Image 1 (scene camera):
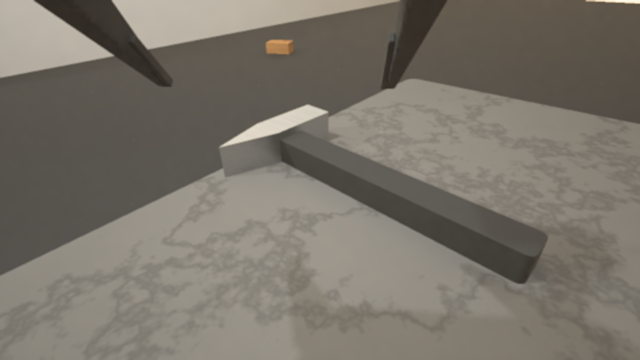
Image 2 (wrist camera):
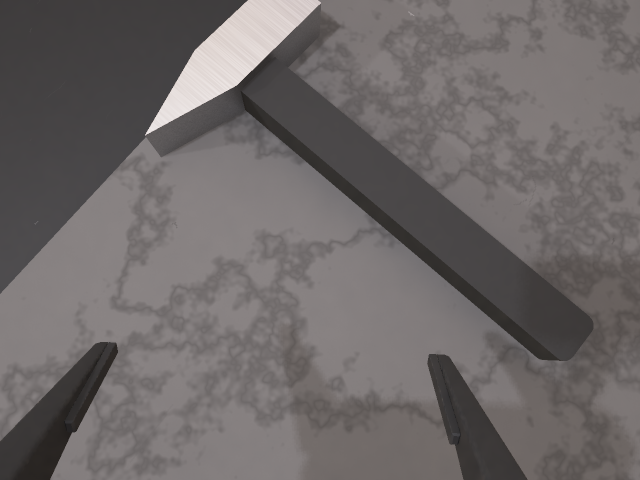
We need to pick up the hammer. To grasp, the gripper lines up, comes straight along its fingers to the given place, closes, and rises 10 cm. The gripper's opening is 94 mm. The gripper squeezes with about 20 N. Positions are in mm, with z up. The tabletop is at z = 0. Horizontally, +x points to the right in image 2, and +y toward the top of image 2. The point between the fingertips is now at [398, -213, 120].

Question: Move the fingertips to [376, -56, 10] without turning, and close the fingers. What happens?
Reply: It slips out of the fingers as they lift.
